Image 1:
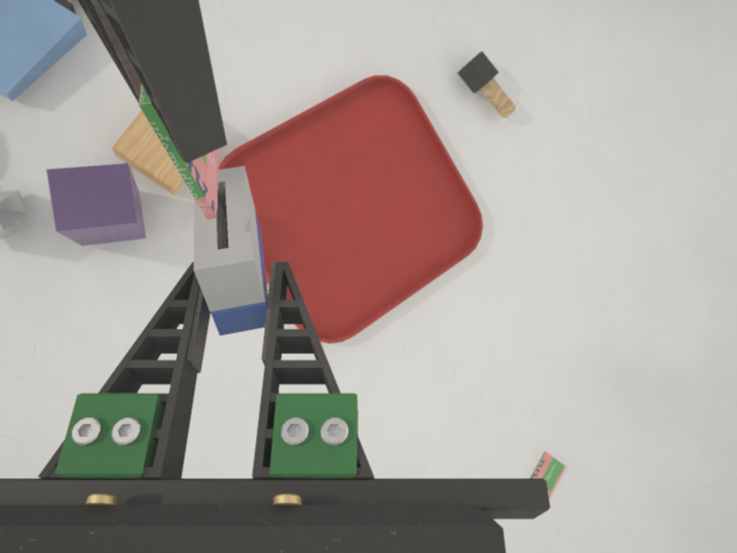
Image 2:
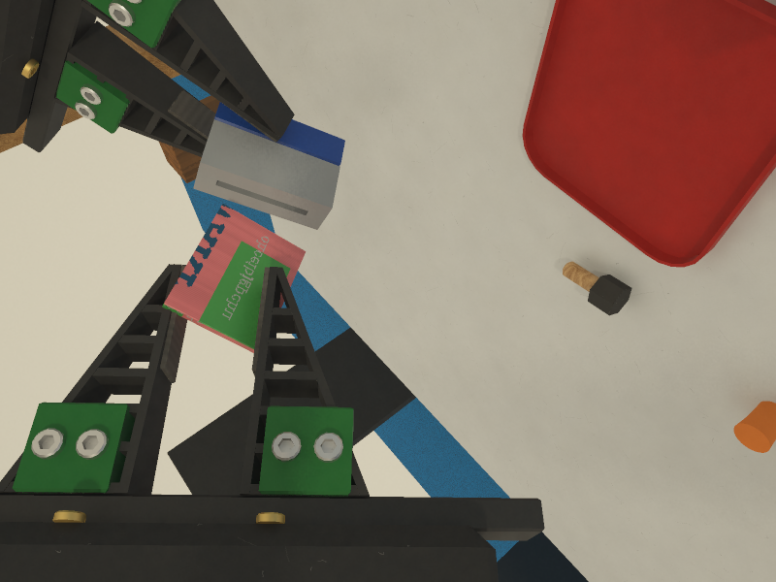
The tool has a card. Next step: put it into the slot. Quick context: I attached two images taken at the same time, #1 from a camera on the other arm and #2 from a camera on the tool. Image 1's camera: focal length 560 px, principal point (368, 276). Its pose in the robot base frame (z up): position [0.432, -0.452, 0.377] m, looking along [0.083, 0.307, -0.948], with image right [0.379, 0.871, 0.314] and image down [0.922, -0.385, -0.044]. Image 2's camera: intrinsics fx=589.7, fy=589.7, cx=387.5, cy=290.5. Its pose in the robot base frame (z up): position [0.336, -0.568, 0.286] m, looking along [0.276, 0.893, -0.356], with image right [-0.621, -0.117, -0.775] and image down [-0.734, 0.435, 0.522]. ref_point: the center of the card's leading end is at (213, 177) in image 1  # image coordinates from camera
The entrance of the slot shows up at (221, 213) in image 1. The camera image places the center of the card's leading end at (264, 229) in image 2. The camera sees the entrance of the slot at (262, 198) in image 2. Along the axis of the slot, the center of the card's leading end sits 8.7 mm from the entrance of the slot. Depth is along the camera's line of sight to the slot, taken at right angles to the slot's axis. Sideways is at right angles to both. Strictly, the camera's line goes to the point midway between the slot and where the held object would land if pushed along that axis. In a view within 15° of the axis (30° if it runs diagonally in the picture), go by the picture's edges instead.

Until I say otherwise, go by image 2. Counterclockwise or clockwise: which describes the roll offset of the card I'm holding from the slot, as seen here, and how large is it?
Clockwise, 6°.

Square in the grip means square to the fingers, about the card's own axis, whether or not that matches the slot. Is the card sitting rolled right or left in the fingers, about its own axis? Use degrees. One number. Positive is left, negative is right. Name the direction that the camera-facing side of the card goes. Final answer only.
-29

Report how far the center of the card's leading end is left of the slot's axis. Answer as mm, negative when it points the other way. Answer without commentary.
-2.2

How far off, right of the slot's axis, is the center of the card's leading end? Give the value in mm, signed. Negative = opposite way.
2.2

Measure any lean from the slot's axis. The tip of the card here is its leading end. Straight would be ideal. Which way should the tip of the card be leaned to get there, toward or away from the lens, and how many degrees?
Toward the lens, 8°

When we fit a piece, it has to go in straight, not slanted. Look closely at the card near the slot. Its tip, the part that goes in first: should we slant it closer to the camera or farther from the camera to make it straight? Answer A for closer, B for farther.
A

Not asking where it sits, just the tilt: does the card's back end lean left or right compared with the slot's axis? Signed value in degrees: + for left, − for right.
10

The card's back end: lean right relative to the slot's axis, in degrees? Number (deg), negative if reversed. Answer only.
-10
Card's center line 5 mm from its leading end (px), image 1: (205, 161)
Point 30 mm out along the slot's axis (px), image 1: (185, 95)
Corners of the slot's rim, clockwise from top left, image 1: (215, 182), (225, 181), (228, 247), (217, 249)
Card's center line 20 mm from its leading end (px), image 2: (233, 289)
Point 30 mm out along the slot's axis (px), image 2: (236, 300)
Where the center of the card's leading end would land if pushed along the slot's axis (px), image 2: (271, 202)
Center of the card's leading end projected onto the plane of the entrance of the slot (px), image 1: (222, 206)

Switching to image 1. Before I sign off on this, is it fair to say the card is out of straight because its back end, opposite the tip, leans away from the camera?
No

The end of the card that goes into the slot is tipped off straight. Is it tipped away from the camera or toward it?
away

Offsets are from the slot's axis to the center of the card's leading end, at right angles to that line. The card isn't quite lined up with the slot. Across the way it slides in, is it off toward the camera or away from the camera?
away

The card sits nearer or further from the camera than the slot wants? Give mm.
Further, 2.2 mm.
